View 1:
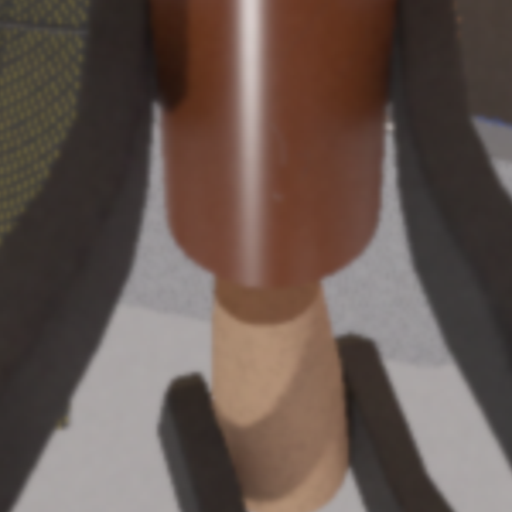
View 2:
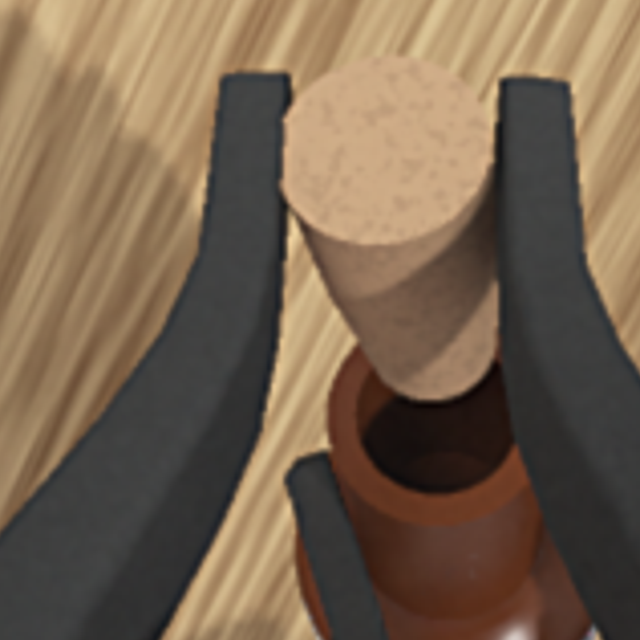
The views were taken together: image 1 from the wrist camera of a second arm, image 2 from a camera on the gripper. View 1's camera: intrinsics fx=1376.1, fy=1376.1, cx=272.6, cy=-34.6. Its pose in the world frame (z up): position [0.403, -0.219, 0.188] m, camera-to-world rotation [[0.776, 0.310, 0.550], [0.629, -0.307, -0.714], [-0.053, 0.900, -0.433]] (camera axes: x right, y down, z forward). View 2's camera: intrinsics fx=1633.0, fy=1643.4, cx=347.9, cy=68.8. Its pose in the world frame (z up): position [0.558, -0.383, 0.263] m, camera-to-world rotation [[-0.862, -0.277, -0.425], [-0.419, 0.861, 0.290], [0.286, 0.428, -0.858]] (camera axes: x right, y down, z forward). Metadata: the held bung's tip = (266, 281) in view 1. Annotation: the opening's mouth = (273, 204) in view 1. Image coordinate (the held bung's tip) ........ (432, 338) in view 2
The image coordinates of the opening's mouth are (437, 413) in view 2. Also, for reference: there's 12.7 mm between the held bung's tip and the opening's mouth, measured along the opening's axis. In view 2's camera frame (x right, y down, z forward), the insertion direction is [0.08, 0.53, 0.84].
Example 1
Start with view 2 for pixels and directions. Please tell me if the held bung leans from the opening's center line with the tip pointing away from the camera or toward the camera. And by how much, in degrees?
toward, 1.5°
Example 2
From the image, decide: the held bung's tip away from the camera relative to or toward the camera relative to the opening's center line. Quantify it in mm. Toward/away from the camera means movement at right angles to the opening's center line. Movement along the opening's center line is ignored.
away, 2 mm
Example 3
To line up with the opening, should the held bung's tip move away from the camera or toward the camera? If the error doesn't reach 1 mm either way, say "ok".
toward
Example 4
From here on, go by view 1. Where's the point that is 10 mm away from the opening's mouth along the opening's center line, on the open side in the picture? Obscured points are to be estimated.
(273, 276)
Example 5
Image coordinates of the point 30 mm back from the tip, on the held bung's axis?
(283, 451)
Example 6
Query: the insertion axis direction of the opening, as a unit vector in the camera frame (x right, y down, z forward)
[0.00, -0.81, -0.59]
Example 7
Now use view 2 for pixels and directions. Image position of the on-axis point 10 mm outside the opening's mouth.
(433, 371)
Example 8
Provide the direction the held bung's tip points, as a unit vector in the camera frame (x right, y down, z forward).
[0.15, 0.55, 0.82]
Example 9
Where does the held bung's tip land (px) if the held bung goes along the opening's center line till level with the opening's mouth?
(437, 394)
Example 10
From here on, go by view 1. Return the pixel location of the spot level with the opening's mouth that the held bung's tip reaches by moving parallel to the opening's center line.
(266, 190)
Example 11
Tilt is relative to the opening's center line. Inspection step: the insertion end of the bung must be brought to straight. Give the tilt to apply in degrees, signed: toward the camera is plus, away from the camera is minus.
-2.4°
